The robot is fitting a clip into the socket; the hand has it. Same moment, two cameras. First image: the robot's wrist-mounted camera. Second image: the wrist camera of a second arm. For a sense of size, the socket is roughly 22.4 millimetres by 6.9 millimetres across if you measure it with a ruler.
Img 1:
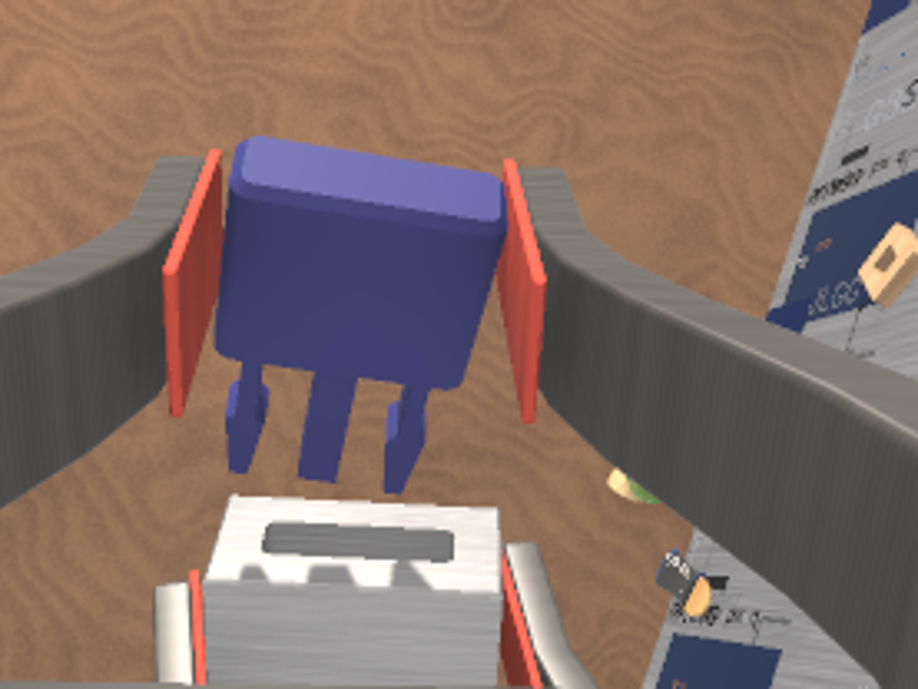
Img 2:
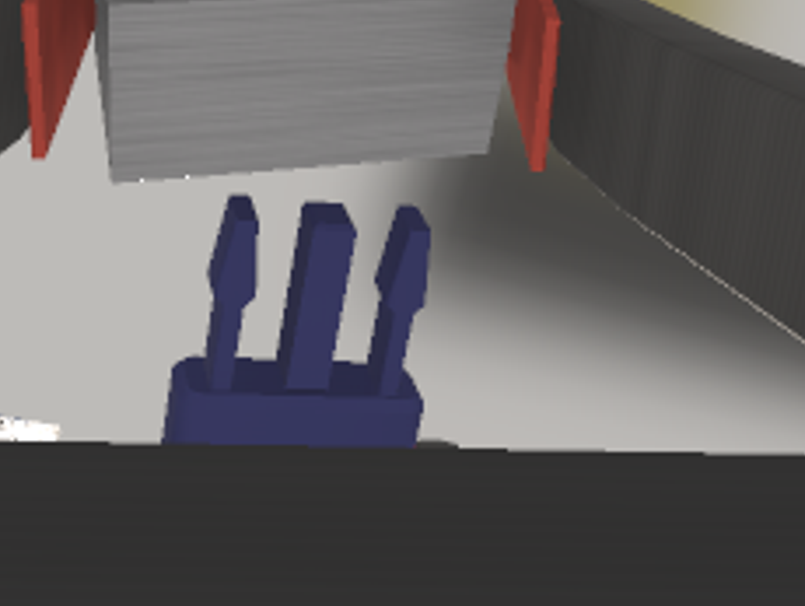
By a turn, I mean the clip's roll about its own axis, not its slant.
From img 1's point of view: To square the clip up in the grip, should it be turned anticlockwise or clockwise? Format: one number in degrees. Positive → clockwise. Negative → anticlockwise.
-2.1
